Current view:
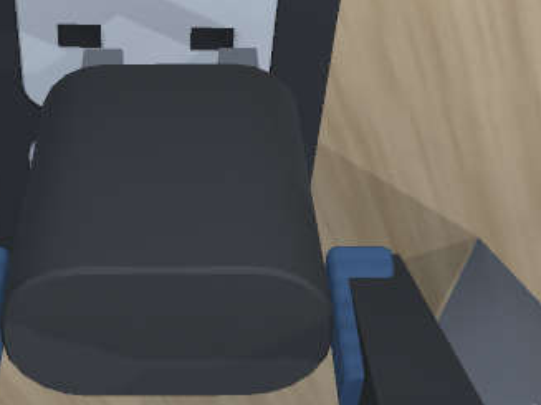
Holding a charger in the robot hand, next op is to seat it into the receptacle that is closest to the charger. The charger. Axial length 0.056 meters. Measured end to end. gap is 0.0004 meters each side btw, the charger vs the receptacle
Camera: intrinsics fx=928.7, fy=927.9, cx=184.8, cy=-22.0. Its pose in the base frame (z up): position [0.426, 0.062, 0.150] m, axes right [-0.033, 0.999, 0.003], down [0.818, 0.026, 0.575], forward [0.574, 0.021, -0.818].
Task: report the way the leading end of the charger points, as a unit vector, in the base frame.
[0.08, 0.00, -1.00]

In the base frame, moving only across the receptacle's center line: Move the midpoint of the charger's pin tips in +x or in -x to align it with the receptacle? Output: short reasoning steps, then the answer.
Move right ≈ -4.2 mm, along [0.01, 1.00, 0.00]
Move away from the camera ≈ -2.3 mm, along [1.00, -0.01, 0.00]
x: -4.2 × 0.01 + -2.3 × 1.0 = -2.3 mm
Final answer: -x

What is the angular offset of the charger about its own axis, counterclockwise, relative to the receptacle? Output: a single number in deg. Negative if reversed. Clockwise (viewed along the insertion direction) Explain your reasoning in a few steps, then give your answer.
Across its leading end, its midline runs from [85, 57] to [255, 56]
Matched to the receptacle, that would run from [85, 54] to [255, 58]
So it's rolled about 2° counterclockwise
Final answer: 2

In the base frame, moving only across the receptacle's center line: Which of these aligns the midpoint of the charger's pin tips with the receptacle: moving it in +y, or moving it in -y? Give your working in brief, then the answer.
Move right ≈ -4.2 mm, along [0.01, 1.00, 0.00]
Move away from the camera ≈ -2.3 mm, along [1.00, -0.01, 0.00]
y: -4.2 × 1.0 + -2.3 × -0.01 = -4.2 mm
Final answer: -y

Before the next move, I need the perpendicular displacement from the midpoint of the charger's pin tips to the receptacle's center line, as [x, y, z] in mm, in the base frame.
[-2.3, -4.2, 0.0]

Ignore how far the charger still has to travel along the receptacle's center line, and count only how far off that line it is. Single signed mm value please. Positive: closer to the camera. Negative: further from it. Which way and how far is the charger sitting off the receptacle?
-2.3

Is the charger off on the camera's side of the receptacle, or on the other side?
the other side

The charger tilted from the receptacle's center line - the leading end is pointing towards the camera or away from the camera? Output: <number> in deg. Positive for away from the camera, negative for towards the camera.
5

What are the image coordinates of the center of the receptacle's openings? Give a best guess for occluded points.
[145, 37]

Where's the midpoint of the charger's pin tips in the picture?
[170, 56]

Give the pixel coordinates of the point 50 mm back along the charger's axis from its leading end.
[167, 297]

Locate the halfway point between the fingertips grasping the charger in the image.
[168, 264]

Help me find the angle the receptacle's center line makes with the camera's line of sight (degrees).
39°

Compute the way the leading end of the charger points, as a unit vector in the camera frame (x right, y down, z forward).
[-0.01, -0.50, 0.86]

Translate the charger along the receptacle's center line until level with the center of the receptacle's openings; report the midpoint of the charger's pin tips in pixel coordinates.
[170, 49]

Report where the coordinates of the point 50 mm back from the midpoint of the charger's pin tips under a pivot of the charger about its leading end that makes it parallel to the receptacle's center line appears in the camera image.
[166, 320]
